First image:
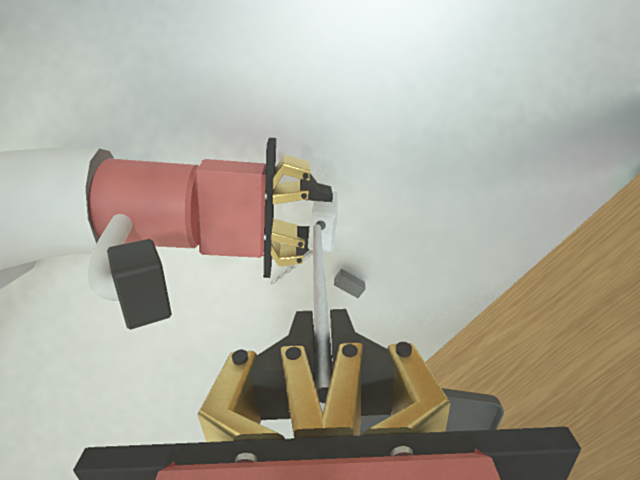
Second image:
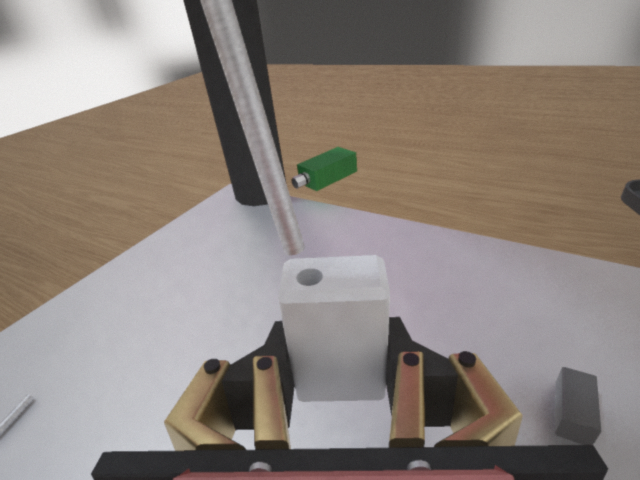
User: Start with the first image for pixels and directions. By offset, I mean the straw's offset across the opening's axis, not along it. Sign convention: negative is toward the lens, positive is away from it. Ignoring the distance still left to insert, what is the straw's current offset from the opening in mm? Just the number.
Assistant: -3
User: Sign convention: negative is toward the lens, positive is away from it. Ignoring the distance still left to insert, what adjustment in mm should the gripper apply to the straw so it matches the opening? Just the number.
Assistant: 3
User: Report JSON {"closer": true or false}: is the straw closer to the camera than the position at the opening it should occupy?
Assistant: {"closer": true}
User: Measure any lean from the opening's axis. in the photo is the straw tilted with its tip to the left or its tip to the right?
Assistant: left
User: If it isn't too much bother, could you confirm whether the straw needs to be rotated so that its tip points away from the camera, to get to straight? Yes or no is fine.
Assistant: No
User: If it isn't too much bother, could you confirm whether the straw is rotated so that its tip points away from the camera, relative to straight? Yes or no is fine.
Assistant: Yes
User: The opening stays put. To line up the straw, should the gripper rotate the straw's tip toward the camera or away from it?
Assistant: Rotate the tip 9.5° toward the camera.
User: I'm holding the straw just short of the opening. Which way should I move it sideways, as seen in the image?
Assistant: Right.
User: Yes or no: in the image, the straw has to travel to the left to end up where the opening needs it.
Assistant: No
